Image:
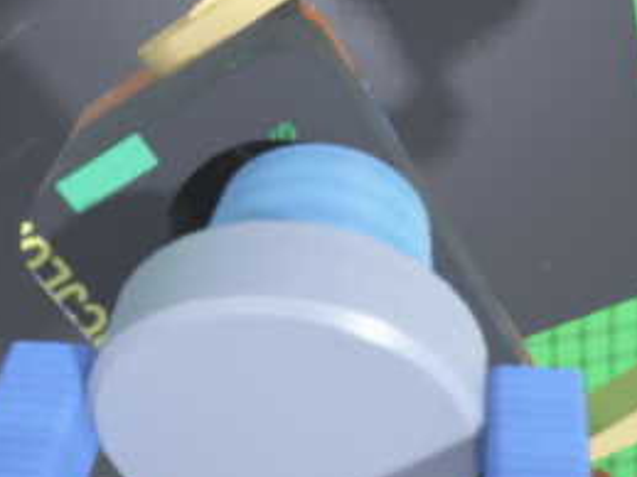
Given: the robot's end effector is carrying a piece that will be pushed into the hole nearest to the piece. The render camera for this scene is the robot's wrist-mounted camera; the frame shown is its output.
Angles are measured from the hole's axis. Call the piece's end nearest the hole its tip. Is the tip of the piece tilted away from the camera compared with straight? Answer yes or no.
no
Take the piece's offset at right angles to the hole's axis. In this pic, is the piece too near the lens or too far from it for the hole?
Too near
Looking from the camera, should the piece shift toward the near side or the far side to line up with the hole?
Far side
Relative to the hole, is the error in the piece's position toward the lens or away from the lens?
Toward the lens
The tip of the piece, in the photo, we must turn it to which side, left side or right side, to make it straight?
left
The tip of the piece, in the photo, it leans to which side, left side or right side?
right
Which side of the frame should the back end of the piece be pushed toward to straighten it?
Right
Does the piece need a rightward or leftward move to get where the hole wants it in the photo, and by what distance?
Leftward, 5.2 mm
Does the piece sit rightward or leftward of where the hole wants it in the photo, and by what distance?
Rightward, 5.2 mm
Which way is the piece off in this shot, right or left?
It's off to the right.
